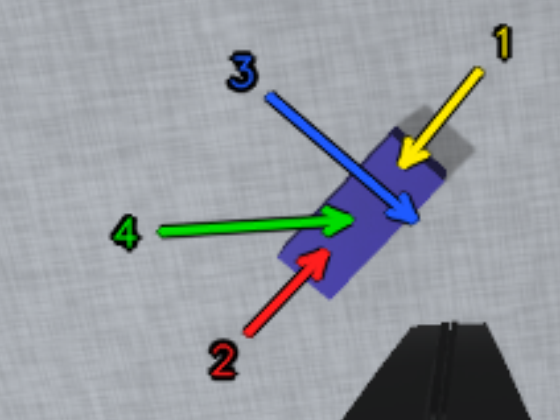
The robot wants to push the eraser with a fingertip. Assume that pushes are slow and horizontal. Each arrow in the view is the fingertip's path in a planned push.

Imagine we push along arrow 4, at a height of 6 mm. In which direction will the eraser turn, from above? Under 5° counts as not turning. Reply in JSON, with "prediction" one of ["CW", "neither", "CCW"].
{"prediction": "CCW"}
